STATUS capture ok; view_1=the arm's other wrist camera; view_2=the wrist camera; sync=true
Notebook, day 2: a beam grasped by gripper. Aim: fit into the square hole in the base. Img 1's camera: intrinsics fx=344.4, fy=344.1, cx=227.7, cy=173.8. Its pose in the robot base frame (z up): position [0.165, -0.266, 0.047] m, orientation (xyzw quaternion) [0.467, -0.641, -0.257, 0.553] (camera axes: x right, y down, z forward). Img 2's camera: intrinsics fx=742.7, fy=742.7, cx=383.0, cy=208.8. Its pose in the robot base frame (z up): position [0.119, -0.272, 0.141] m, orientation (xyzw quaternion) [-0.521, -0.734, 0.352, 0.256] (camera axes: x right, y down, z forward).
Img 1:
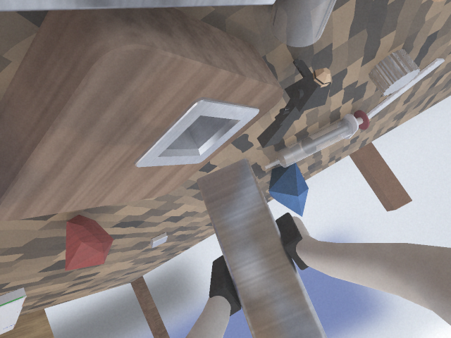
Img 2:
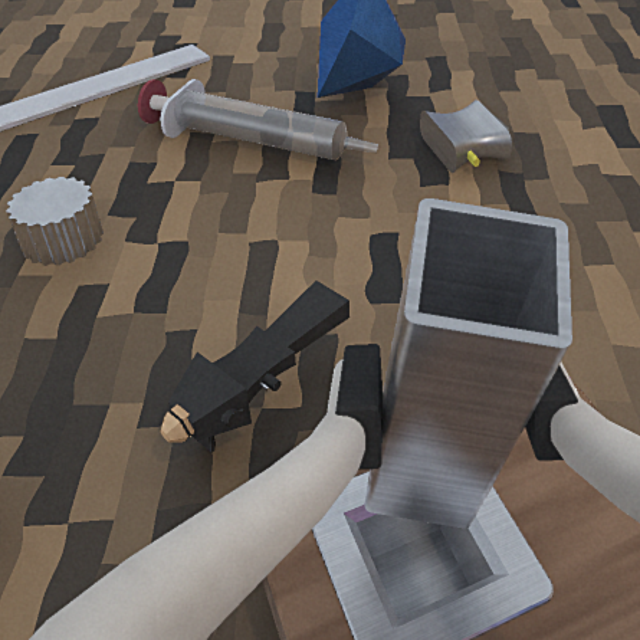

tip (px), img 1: (227, 178)
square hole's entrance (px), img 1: (200, 138)
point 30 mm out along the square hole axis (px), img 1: (238, 207)
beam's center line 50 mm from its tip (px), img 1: (280, 310)
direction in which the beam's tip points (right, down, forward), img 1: [-0.34, -0.84, 0.42]
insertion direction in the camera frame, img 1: [-0.47, -0.85, 0.26]
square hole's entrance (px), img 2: (423, 542)
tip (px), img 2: (423, 467)
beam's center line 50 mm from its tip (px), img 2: (470, 328)
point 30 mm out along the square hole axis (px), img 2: (430, 455)
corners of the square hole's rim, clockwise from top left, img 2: (355, 517), (445, 480), (495, 569), (398, 614)
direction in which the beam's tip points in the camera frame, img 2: [-0.09, 0.65, 0.75]
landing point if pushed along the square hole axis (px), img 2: (419, 515)
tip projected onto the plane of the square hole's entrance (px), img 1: (206, 141)
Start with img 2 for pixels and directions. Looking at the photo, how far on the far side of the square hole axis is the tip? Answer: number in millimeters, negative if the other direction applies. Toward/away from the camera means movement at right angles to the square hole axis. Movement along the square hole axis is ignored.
+5.7
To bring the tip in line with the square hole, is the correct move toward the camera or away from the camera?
toward
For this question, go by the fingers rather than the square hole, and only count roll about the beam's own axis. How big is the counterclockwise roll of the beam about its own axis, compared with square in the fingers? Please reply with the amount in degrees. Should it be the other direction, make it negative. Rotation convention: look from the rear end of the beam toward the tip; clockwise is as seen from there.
-9
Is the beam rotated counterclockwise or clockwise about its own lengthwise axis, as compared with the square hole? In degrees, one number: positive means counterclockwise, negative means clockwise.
-31
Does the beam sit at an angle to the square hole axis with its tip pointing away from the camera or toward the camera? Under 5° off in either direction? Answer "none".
away
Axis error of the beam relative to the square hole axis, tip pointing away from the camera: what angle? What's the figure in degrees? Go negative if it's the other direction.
+10
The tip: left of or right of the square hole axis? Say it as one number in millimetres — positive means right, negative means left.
-1.2
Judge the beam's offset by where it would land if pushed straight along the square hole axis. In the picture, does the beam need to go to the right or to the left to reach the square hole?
It needs to go to the right.
